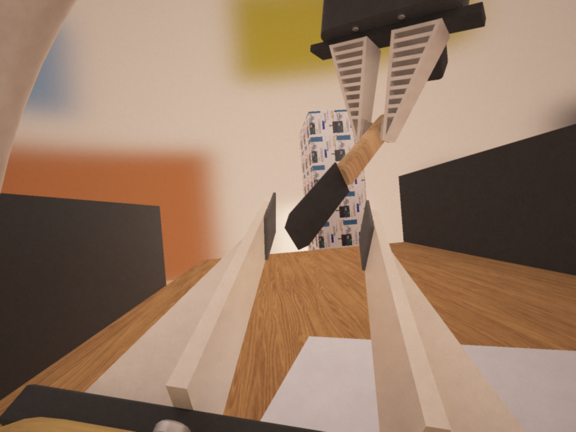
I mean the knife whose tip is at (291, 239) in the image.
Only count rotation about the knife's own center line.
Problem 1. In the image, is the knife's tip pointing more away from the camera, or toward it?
toward
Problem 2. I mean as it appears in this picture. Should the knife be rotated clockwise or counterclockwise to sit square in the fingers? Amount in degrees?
14 deg clockwise
